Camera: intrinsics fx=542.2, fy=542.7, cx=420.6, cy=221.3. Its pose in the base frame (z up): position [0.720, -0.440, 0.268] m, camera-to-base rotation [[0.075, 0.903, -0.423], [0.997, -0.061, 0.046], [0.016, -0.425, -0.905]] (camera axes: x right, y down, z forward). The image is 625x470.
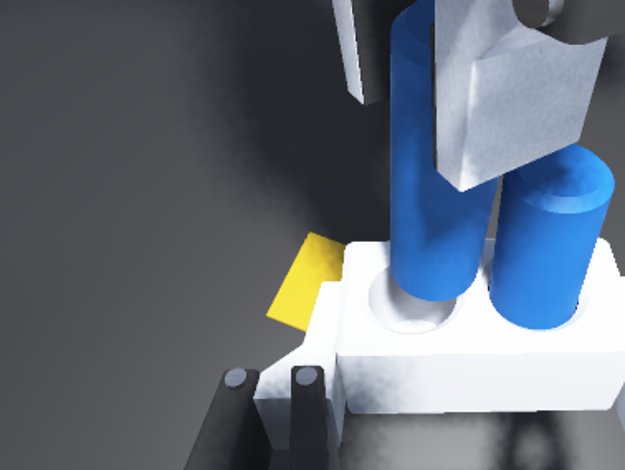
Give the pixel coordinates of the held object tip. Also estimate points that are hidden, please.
x=433, y=267

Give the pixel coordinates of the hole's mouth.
x=412, y=289

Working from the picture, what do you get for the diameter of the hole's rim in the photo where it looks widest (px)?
90 px

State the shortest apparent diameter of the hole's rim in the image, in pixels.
71 px

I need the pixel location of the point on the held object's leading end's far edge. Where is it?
x=433, y=239

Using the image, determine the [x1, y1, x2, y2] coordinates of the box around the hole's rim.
[367, 255, 457, 326]

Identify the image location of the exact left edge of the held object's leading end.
x=398, y=267

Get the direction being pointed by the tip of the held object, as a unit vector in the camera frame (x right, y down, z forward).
[-0.05, 0.63, 0.78]

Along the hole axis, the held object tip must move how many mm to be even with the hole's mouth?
2.8 mm

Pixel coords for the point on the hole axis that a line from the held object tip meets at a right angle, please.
x=412, y=281

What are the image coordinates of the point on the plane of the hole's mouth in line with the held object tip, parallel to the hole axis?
x=433, y=275

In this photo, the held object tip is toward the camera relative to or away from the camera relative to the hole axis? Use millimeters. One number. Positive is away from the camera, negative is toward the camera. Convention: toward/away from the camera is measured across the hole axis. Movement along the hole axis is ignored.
+3.9

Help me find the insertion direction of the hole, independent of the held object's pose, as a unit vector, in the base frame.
[0.34, 0.00, -0.94]

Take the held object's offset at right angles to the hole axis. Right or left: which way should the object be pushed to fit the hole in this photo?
It should be pushed to the left.

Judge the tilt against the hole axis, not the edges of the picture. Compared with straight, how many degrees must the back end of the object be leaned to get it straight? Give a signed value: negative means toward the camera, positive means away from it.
+6°

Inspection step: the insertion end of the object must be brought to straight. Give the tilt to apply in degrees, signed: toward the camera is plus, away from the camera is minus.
6°

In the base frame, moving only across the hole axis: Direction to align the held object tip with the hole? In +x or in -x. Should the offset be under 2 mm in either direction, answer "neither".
+x

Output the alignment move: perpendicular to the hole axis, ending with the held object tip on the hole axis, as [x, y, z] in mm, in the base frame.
[3.4, -5.2, 1.2]

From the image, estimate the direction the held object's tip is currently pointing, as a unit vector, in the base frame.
[0.23, -0.05, -0.97]

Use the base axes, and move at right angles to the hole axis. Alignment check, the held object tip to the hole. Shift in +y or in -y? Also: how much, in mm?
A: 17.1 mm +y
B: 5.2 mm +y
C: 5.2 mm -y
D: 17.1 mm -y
C

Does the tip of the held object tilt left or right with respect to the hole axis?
Left

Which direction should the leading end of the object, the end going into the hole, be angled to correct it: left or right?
right
